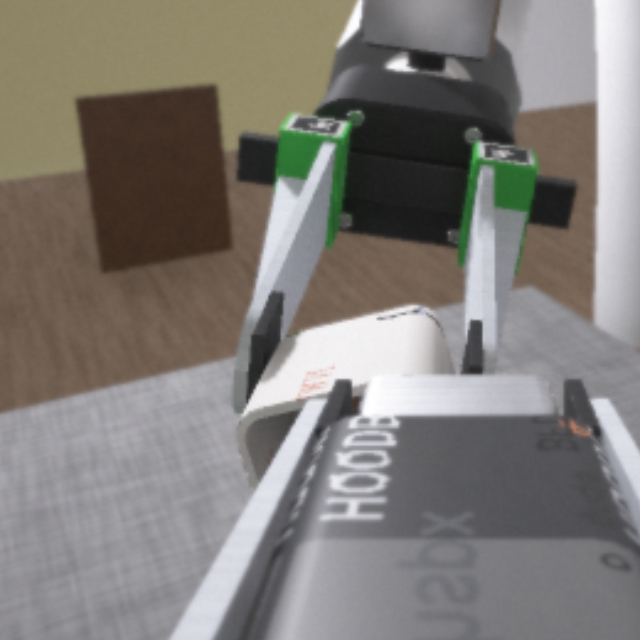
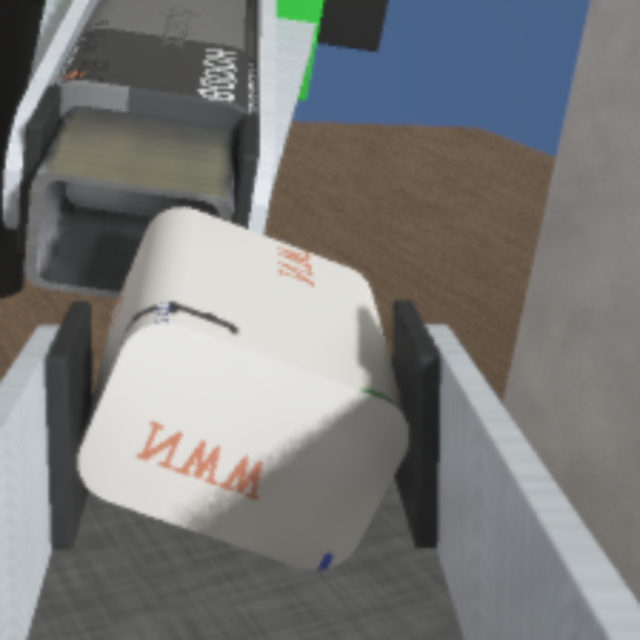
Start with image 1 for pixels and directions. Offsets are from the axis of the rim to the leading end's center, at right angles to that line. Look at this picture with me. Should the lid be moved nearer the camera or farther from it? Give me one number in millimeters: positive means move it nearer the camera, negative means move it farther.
+7.9 mm
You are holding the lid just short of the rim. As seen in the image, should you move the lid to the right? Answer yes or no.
Yes
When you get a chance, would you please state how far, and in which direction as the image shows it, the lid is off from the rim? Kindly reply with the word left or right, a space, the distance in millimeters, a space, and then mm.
left 15.4 mm
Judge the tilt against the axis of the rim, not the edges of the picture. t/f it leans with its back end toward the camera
true
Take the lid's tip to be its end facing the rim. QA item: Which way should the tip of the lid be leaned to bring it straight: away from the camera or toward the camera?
The tip should be leaned 4.6° toward the camera.
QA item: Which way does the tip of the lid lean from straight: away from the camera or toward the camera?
The tip leans 4.6° away from the camera.
